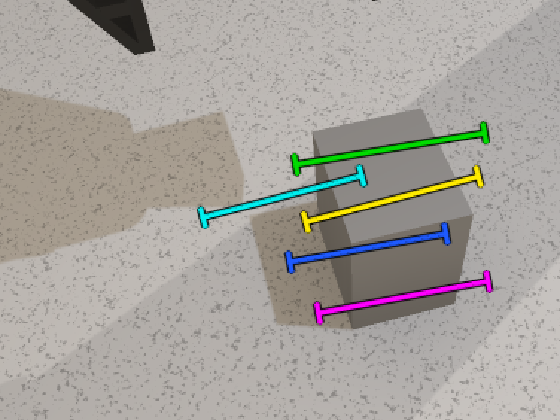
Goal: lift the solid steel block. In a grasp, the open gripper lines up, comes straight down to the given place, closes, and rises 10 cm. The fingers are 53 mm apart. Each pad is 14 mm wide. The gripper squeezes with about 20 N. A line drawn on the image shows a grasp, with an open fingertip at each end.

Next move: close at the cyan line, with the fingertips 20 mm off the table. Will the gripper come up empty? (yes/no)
yes
